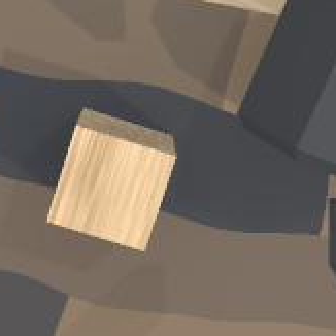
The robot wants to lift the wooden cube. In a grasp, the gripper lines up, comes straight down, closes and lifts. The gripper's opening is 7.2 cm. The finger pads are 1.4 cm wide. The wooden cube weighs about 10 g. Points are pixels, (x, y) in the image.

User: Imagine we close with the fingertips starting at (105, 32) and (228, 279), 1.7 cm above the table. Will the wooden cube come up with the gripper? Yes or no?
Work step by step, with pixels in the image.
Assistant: Way in: clear.
The fingers overlap it by 0.8 cm from their tips.
They only catch its edge, so the first finger pushes it aside.
Answer: No
